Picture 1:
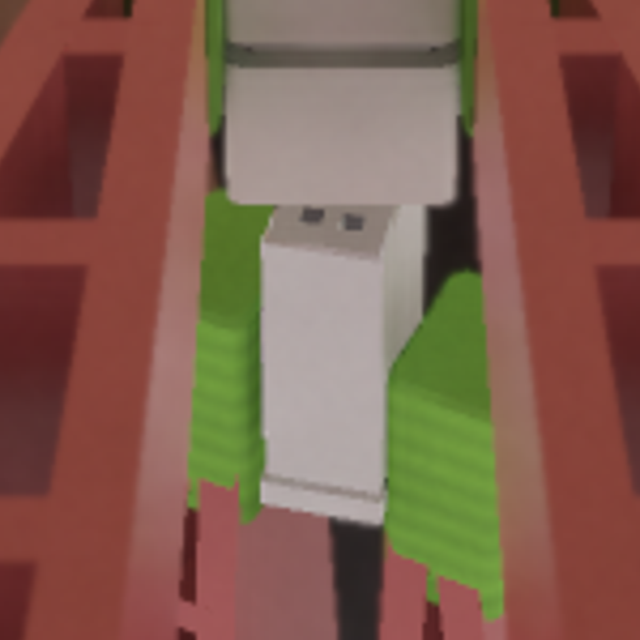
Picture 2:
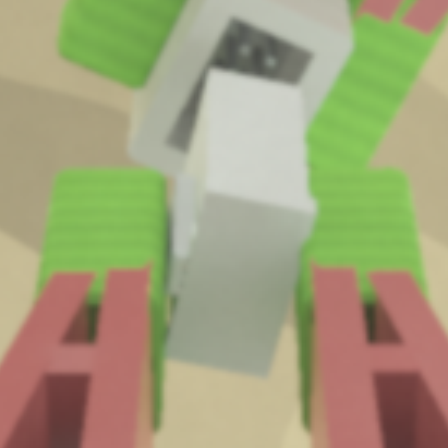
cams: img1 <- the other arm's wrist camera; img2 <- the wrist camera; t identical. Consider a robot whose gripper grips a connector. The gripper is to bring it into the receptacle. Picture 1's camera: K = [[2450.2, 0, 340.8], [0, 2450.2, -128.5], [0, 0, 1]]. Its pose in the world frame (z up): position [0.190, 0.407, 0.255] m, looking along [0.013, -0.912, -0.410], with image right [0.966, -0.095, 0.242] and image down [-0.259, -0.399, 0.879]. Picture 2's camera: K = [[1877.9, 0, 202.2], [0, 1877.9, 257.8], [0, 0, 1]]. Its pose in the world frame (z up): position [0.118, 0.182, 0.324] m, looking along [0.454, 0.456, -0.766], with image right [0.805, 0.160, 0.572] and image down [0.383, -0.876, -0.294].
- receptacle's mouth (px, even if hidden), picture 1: (341, 101)
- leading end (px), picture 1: (346, 179)
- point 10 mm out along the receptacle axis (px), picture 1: (341, 226)
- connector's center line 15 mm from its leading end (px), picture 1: (346, 354)
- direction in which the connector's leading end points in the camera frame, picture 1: [0.00, -0.83, -0.56]
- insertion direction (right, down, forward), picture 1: [0.00, -0.83, -0.56]
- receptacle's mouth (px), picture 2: (238, 99)
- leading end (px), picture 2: (237, 146)
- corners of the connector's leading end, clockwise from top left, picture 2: (210, 67), (300, 86), (262, 222), (175, 205)
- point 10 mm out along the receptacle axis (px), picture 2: (238, 153)
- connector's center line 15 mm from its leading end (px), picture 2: (237, 237)
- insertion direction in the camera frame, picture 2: [0.01, -0.51, 0.86]
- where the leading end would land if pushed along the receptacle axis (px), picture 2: (237, 109)
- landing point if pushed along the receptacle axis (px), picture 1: (346, 91)
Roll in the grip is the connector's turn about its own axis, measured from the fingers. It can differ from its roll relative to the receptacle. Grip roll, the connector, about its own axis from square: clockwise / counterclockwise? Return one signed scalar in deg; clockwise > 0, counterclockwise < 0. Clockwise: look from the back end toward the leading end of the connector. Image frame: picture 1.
13.3
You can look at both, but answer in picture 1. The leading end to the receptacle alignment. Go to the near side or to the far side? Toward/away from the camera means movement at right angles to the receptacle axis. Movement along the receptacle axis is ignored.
near side
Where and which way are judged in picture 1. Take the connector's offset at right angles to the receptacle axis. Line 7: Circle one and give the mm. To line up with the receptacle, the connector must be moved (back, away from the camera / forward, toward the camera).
Forward, toward the camera, 0.9 mm
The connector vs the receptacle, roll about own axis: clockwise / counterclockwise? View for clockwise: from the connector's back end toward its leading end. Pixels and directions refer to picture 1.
counterclockwise
